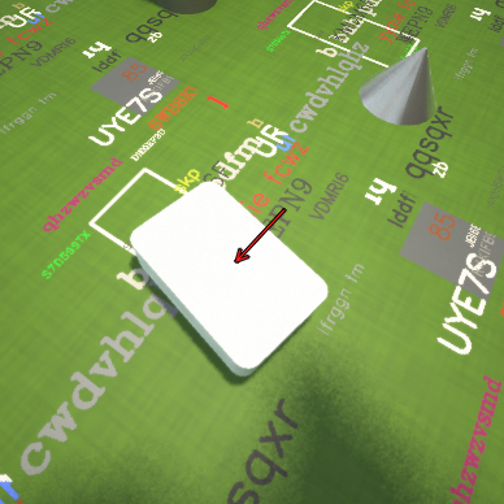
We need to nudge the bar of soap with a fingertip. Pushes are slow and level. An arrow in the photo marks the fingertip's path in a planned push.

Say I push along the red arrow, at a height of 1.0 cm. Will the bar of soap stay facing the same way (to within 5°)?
Yes.
